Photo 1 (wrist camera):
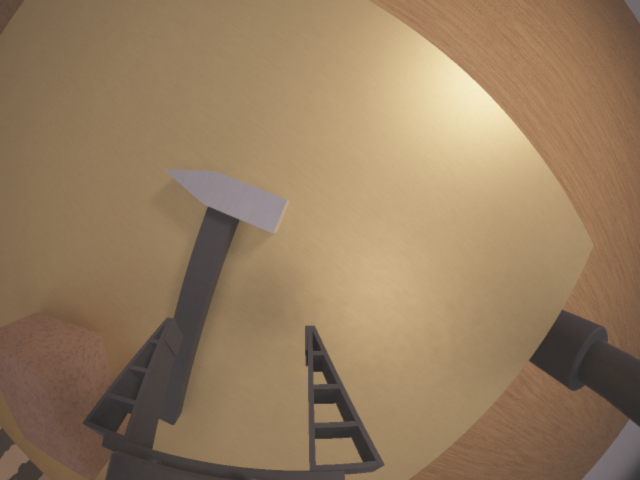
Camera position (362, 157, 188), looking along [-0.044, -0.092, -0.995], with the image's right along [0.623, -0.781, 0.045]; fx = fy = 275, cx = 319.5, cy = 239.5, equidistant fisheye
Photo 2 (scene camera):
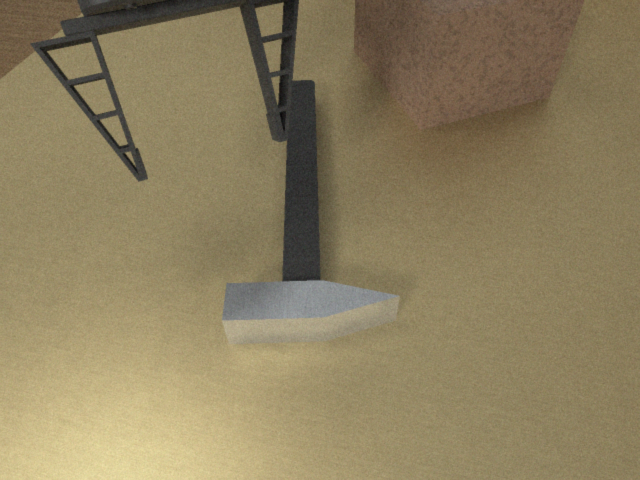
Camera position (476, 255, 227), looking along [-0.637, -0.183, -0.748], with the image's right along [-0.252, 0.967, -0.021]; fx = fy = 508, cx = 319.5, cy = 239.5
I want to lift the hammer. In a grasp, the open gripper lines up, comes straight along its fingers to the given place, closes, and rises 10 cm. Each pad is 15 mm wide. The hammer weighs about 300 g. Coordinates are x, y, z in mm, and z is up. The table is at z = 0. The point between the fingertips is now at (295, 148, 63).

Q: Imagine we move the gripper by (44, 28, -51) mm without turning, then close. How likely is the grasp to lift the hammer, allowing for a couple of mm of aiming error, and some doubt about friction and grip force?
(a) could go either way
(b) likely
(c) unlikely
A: c

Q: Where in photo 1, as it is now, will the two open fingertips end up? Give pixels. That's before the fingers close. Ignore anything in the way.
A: (212, 223) and (313, 224)

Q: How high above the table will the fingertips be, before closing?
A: 12 mm
